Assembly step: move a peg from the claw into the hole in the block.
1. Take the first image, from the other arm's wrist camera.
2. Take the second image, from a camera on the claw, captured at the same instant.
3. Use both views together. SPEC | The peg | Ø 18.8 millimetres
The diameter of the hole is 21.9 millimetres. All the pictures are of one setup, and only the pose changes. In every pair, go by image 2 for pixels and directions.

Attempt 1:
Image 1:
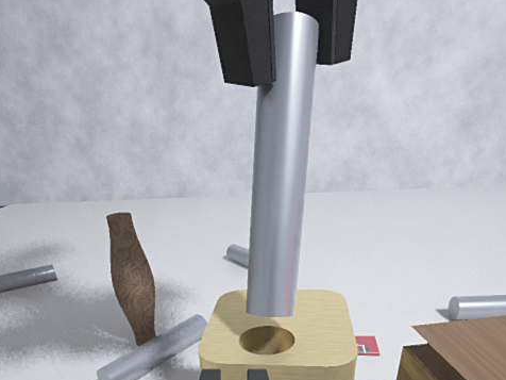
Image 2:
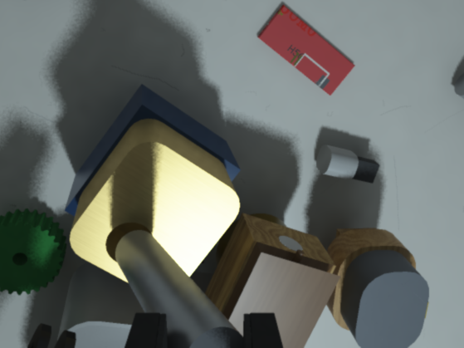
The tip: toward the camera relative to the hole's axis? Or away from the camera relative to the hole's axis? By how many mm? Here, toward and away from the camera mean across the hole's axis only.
2 mm toward

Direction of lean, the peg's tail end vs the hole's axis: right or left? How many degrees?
13.0 degrees right

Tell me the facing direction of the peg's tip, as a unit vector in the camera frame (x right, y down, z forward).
[-0.38, -0.03, 0.92]

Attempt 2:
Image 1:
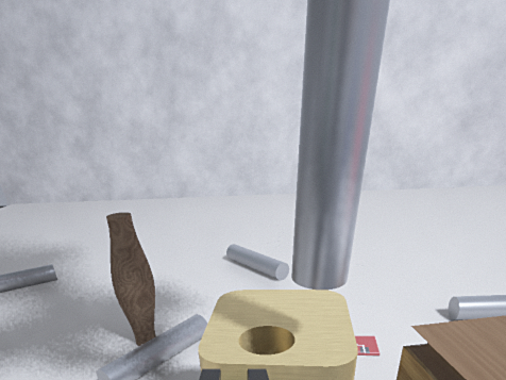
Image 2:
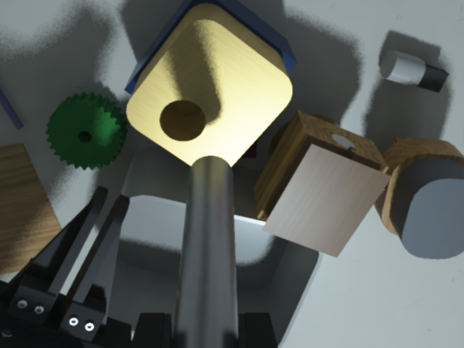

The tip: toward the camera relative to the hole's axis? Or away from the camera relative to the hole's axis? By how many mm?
11 mm away

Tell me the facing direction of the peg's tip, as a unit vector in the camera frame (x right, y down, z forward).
[0.00, -0.45, 0.89]

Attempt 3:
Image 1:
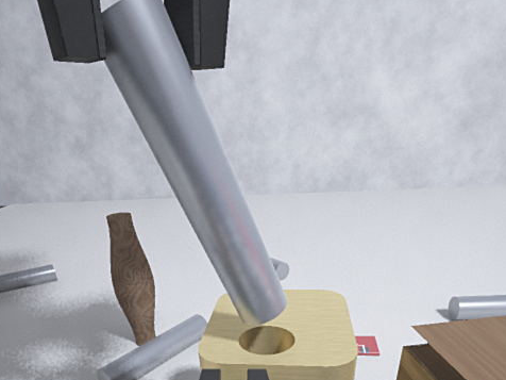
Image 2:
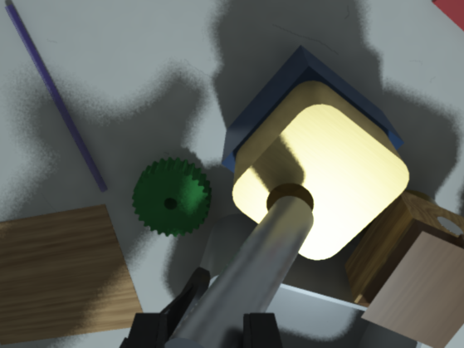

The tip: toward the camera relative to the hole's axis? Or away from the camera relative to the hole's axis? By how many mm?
2 mm toward

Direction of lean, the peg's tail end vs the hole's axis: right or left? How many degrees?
20.1 degrees left

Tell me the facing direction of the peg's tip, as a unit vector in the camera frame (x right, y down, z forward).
[0.43, -0.23, 0.88]

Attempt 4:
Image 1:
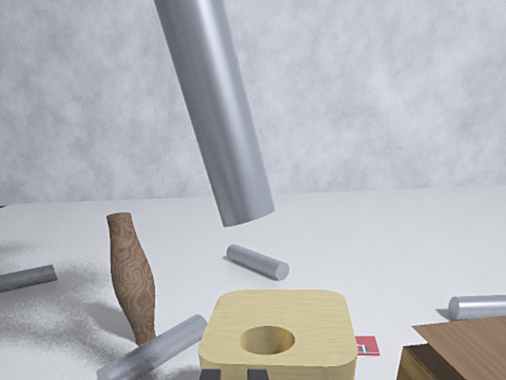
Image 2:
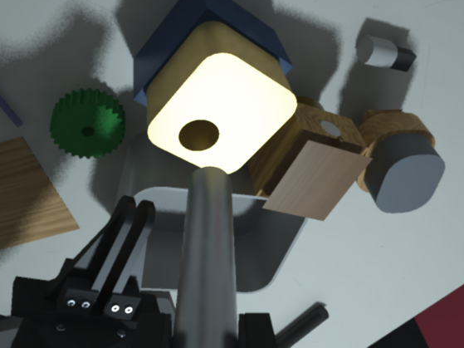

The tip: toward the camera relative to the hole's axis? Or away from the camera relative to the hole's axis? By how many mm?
9 mm toward

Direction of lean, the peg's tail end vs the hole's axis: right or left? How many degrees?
6.7 degrees left

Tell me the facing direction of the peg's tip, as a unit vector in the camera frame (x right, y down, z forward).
[0.00, -0.39, 0.92]
